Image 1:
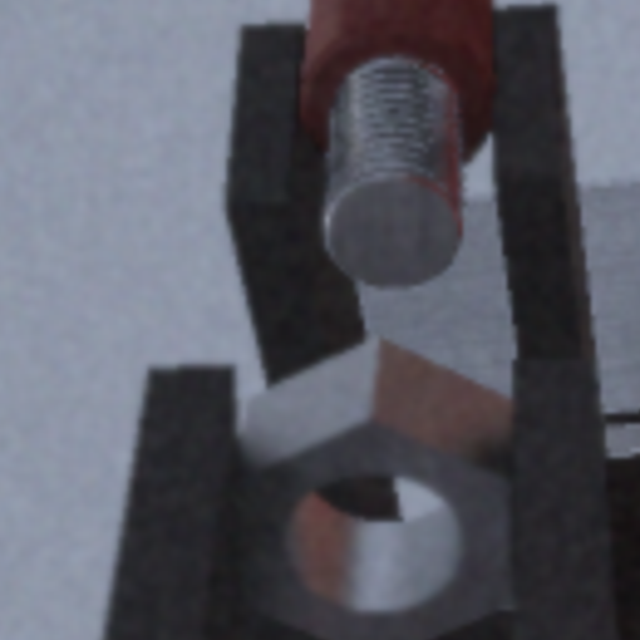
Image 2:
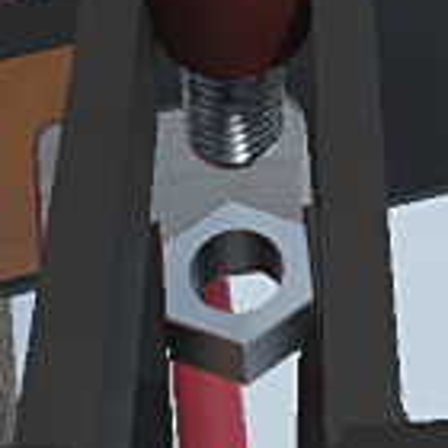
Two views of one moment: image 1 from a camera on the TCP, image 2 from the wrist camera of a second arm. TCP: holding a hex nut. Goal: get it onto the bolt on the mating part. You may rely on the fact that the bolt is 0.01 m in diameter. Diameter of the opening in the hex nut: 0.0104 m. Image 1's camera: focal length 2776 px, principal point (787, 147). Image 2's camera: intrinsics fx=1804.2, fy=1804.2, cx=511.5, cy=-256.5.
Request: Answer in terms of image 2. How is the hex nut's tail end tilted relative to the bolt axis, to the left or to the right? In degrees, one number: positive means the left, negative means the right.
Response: -2
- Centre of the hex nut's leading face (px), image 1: (383, 456)
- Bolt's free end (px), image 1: (393, 233)
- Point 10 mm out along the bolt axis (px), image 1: (389, 314)
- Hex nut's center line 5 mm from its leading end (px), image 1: (378, 507)
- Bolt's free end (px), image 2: (234, 130)
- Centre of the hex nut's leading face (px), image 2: (236, 270)
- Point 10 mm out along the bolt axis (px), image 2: (235, 187)
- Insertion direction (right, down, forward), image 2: [0.09, -0.74, -0.67]
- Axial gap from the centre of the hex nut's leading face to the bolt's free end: 26.0 mm
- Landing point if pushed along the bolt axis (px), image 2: (234, 129)
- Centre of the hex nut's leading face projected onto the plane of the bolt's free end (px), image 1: (393, 231)
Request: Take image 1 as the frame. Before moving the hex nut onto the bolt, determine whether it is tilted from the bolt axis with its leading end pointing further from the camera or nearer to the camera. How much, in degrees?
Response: 0 degrees
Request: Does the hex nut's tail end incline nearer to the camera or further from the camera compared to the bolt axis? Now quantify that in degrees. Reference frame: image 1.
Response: 0 degrees
